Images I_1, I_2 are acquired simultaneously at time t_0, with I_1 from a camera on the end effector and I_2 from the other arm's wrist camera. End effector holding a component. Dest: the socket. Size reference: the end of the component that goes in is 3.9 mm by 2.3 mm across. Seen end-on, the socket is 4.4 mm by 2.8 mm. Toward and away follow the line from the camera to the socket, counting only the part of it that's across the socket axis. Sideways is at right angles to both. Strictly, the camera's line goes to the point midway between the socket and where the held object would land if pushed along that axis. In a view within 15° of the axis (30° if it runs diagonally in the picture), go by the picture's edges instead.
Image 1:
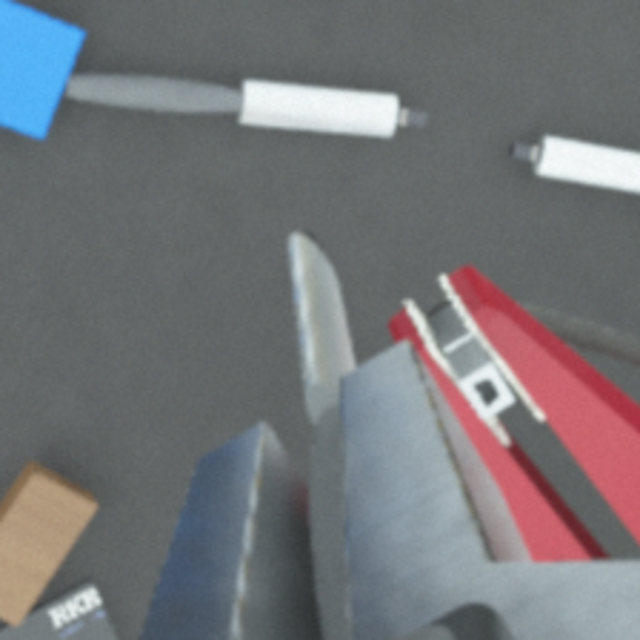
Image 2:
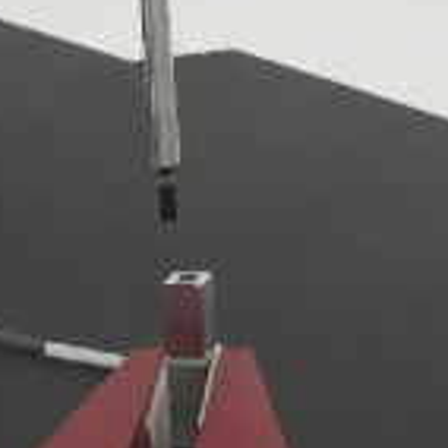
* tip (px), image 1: (309, 242)
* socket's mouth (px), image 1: (487, 391)
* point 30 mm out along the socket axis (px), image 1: (551, 504)
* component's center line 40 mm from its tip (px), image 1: (332, 382)
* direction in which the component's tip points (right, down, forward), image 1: [-0.09, -0.25, 0.96]
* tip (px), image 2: (171, 219)
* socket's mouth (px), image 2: (188, 278)
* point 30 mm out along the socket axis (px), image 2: (183, 53)
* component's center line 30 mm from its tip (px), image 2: (156, 32)
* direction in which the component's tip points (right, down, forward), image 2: [0.06, 0.97, 0.21]
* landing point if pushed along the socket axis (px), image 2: (171, 229)
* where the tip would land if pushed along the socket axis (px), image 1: (308, 238)
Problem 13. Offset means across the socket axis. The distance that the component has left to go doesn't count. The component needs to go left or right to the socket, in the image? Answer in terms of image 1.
Right
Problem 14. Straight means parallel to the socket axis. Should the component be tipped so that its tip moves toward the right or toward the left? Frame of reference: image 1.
Its tip should move toward the left.
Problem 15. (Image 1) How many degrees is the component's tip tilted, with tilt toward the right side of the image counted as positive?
3°
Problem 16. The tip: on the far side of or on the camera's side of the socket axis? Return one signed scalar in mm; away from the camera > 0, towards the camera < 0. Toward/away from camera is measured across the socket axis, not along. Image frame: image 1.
-31.6
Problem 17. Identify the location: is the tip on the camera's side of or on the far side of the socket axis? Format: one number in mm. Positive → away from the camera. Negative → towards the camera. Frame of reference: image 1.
-31.6
